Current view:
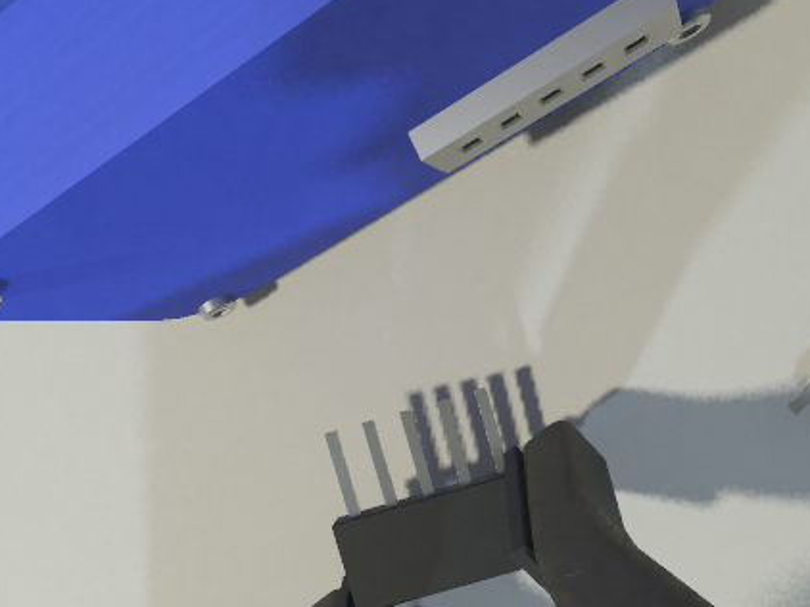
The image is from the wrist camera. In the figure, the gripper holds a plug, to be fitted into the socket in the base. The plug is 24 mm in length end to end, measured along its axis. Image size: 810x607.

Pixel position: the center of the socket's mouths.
x=551, y=96
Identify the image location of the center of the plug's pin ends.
x=405, y=410
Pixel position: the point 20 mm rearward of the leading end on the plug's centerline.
x=447, y=555
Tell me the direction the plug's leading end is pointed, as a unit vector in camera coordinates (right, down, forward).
[-0.28, -0.96, -0.08]
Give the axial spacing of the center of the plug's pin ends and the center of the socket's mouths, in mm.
22.9 mm
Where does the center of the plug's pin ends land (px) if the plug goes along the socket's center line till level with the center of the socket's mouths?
x=330, y=253
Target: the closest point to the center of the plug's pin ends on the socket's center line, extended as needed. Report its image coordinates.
x=641, y=284
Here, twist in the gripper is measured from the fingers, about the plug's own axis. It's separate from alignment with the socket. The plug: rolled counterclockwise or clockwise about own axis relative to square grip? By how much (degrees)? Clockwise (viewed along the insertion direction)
Clockwise, 18.3°
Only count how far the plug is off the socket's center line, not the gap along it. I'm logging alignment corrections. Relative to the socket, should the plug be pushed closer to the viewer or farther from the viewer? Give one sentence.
It should be pushed closer to the viewer.
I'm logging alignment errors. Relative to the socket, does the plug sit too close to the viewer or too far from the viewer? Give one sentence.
It sits too far from the viewer.
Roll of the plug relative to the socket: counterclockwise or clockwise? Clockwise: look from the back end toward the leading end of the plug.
Clockwise
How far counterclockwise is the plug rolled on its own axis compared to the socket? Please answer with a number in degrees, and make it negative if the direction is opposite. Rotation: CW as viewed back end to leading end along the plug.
-18.7
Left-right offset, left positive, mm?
31.6 mm
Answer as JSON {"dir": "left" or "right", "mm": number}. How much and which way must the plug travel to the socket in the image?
{"dir": "right", "mm": 31.6}
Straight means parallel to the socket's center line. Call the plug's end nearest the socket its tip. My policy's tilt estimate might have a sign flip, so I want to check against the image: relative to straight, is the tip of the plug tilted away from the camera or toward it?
The tip is tilted toward the camera.
